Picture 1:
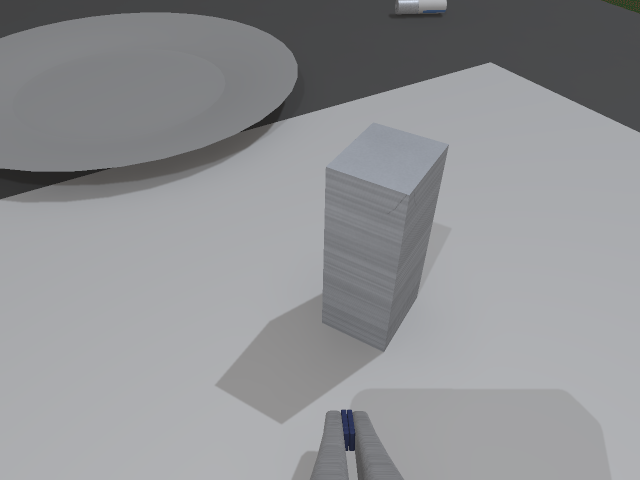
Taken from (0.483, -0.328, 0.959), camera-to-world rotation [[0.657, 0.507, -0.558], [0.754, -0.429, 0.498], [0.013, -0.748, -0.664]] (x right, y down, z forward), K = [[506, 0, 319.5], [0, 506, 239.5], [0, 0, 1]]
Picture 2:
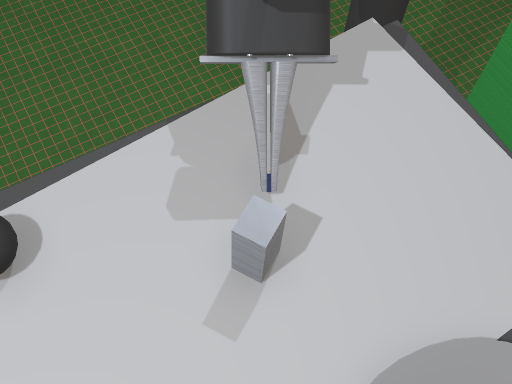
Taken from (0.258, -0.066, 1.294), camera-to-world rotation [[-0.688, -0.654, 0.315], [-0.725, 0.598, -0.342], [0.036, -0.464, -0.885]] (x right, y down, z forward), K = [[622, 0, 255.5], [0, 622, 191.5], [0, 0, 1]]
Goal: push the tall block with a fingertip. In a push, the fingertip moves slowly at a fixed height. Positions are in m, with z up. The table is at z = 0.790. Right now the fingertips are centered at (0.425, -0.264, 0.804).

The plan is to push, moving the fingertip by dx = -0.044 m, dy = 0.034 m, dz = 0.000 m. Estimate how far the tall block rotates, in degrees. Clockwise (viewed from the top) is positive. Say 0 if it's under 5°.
21
